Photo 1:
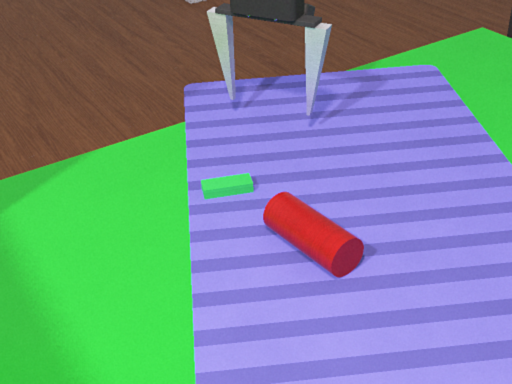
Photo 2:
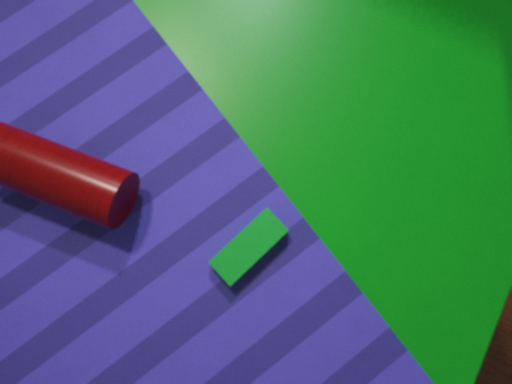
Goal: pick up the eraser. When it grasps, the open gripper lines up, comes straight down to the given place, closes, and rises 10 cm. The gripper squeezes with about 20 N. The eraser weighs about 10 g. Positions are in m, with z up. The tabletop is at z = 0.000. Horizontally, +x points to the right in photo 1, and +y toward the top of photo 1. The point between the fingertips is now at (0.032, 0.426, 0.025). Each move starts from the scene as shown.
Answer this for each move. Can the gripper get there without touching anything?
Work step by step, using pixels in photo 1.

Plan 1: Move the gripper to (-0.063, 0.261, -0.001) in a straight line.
Path of the gripper's tip: (270, 106) to (182, 204)
Height above the table: 0.025 m to -0.001 m
After 0.133 m, a finger hits the eraser at (251, 179).
Answer: No

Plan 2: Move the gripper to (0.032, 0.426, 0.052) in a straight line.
Path of the gripper's tip: (270, 106) to (269, 85)
Height above the table: 0.025 m to 0.052 m
Nothing is in the way.
Answer: Yes

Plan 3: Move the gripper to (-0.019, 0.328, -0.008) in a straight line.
Path of the gripper's tip: (270, 106) to (227, 174)
Height above the table: 0.025 m to -0.008 m
After 0.087 m, a finger hits the table at (202, 146).
Answer: No

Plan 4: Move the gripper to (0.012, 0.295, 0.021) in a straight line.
Path of the gripper's tip: (270, 106) to (254, 167)
Height above the table: 0.025 m to 0.021 m
Nothing is in the way.
Answer: Yes

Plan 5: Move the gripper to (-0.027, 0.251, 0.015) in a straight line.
Path of the gripper's tip: (270, 106) to (215, 196)
Height above the table: 0.025 m to 0.015 m
Nothing is in the way.
Answer: Yes
